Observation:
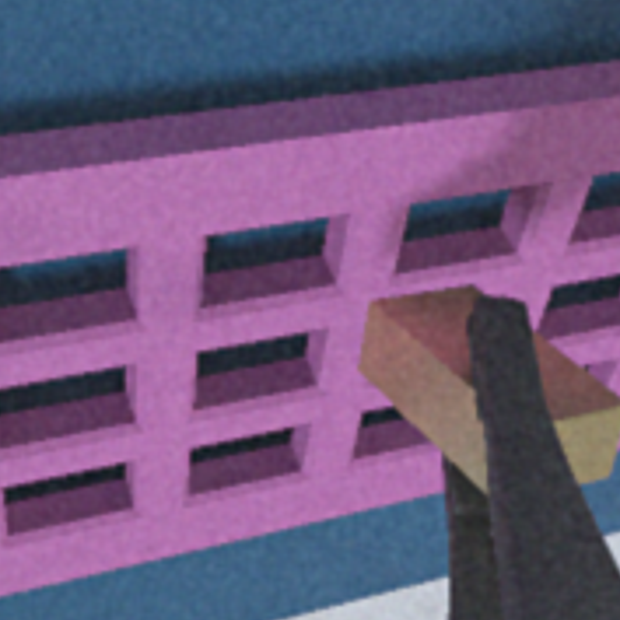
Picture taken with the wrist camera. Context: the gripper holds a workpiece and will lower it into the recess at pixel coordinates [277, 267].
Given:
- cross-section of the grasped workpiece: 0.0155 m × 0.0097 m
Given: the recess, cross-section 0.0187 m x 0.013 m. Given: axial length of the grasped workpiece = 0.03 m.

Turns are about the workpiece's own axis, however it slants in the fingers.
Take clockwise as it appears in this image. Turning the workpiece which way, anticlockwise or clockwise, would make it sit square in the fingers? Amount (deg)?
6° anticlockwise

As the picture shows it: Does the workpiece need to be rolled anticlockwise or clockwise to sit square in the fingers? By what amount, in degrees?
6° anticlockwise

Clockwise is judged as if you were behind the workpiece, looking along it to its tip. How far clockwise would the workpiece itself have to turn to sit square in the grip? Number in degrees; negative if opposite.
-6

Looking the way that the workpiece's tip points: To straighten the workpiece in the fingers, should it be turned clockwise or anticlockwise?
anticlockwise
